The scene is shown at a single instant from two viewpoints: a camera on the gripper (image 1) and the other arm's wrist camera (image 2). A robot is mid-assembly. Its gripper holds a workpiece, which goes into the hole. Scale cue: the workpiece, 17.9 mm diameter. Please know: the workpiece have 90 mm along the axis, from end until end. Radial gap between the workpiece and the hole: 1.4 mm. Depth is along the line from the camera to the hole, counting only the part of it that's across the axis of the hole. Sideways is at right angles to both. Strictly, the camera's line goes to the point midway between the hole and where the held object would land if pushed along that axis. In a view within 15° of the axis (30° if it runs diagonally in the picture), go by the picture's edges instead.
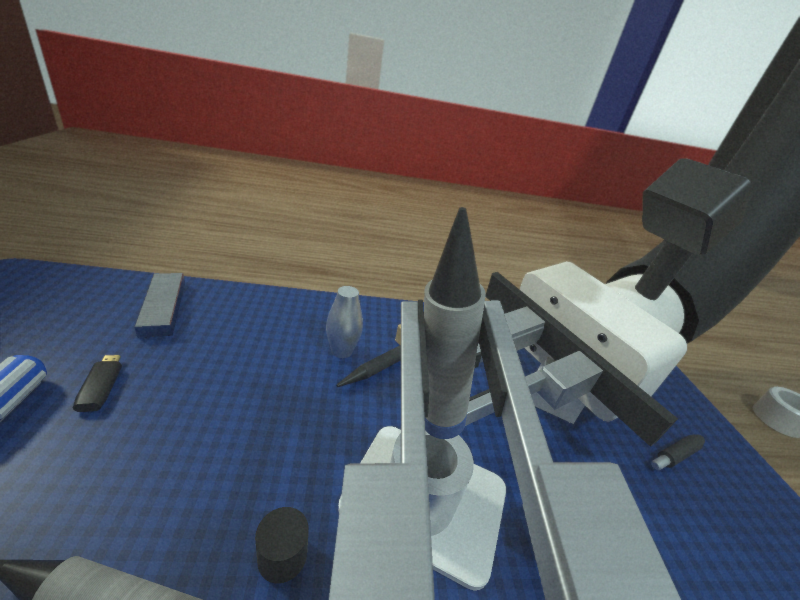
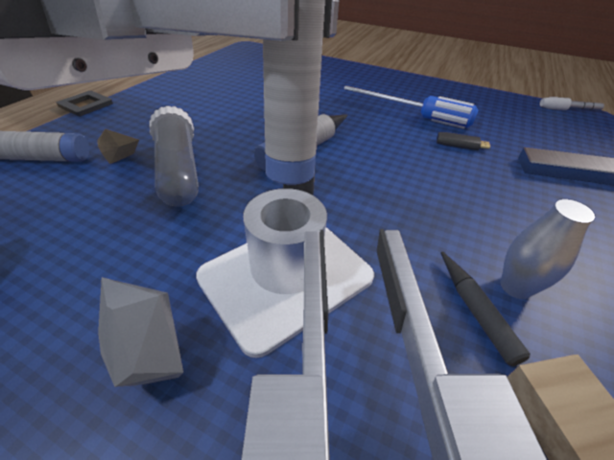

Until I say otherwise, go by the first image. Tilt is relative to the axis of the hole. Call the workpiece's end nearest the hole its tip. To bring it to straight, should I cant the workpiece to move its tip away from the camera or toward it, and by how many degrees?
Tip toward the camera, 8°
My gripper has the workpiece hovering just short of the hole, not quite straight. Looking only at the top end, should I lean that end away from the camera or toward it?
Away from the camera.
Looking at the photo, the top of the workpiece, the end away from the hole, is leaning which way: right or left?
left
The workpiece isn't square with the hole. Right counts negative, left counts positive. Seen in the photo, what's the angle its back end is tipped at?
8°
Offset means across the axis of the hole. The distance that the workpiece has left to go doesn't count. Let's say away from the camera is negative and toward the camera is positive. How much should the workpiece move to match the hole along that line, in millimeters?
+1.9 mm
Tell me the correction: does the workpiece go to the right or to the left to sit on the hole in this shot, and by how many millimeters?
To the right, 1.1 millimeters
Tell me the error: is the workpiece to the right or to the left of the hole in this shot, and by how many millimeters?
To the left, 1.1 millimeters
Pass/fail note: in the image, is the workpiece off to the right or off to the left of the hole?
Off to the left
